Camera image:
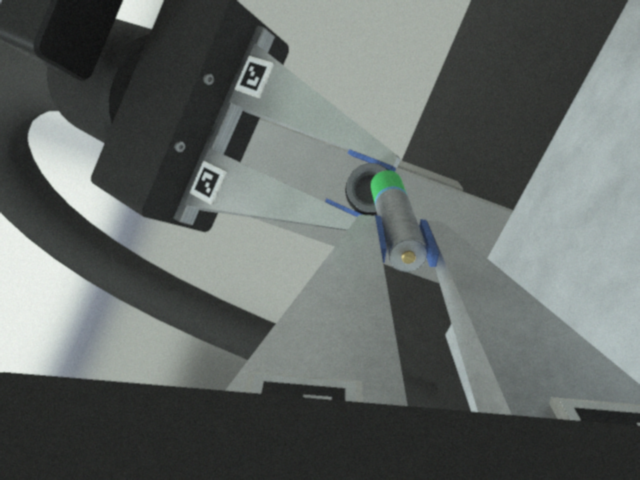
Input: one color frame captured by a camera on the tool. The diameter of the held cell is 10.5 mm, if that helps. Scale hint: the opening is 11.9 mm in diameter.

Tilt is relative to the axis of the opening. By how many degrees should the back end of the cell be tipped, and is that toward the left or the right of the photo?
6°, toward the left.

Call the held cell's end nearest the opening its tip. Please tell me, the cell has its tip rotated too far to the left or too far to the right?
Too far to the left.

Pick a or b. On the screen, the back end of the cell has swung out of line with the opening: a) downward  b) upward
a

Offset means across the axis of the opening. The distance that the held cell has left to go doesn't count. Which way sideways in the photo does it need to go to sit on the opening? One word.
left
